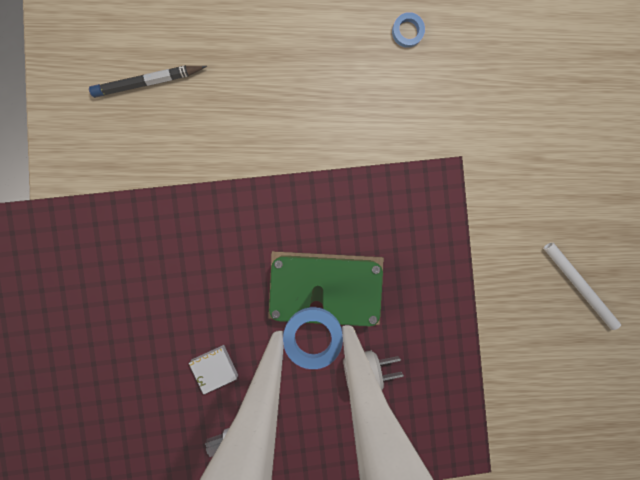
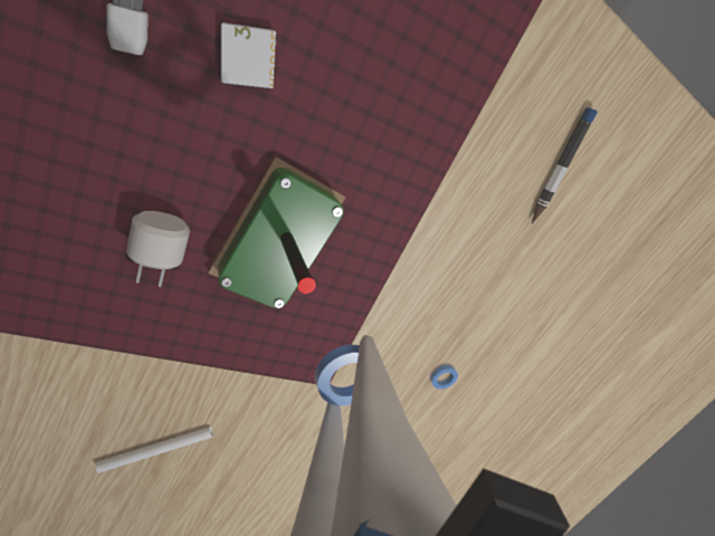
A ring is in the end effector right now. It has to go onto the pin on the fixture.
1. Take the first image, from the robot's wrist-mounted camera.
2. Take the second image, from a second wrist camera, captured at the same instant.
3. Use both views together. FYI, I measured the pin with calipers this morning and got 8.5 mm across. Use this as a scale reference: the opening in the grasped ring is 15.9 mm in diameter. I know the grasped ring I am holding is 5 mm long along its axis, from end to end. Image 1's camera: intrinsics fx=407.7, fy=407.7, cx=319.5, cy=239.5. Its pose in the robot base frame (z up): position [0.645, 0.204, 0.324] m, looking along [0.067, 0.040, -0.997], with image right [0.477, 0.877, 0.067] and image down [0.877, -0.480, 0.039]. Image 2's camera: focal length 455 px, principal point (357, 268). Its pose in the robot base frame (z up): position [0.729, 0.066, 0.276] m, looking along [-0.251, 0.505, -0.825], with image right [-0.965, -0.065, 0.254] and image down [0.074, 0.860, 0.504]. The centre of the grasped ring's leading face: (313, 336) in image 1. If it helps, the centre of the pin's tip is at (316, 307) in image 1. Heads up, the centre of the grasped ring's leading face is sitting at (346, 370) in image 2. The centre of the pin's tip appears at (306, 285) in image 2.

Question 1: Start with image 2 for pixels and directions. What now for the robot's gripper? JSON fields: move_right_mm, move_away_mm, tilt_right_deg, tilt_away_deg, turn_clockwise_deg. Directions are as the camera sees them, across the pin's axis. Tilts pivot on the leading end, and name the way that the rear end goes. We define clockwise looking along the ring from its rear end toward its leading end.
{"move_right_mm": -1.2, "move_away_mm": -1.0, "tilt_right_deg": 0, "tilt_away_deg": 0, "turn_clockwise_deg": 0}
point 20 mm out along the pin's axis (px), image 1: (315, 315)
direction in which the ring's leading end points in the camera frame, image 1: [0.01, -0.04, 1.00]
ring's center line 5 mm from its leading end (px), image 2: (350, 379)
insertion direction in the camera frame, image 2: [-0.30, -0.44, 0.85]
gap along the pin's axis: 67.8 mm
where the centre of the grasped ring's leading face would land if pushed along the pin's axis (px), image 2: (309, 286)
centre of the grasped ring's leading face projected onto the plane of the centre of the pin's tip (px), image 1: (316, 305)
